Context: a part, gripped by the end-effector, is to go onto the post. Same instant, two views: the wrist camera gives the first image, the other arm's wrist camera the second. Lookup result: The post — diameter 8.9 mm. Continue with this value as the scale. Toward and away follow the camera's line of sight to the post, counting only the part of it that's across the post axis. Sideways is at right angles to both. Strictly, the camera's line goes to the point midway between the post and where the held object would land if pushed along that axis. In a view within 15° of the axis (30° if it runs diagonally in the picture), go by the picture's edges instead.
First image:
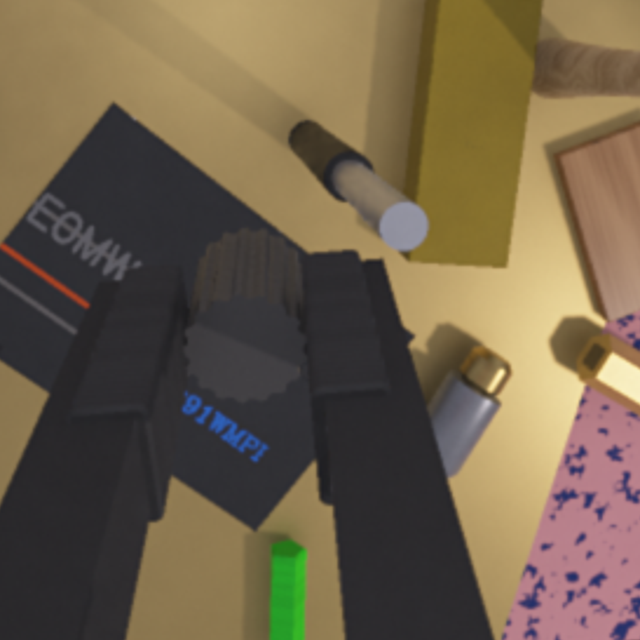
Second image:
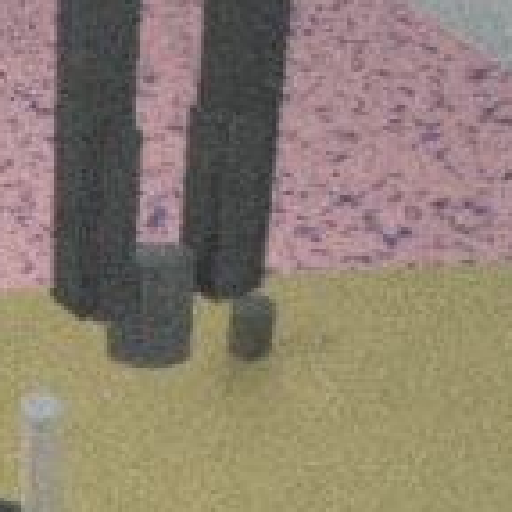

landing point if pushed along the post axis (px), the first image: (249, 273)
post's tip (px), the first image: (403, 226)
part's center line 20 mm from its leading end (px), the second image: (151, 270)
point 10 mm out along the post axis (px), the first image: (417, 238)
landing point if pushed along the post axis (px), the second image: (147, 362)
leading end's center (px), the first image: (250, 276)
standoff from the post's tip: 2 mm
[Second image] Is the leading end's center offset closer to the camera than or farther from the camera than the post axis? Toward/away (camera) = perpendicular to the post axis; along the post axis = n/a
farther
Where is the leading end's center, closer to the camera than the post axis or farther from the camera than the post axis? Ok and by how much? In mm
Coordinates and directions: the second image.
farther, 18 mm
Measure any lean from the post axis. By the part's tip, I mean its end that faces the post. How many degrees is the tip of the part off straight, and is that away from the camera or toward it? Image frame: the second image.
13.2°, toward the camera
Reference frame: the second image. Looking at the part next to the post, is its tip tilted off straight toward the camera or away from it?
Its tip is tilted off toward the camera.
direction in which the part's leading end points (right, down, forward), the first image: [-0.06, -0.38, 0.93]
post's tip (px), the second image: (42, 405)
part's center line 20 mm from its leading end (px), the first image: (246, 336)
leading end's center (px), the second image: (147, 353)
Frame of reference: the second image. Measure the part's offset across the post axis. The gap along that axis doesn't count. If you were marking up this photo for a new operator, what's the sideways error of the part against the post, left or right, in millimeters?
Right, 23 mm
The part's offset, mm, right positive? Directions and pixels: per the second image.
23 mm
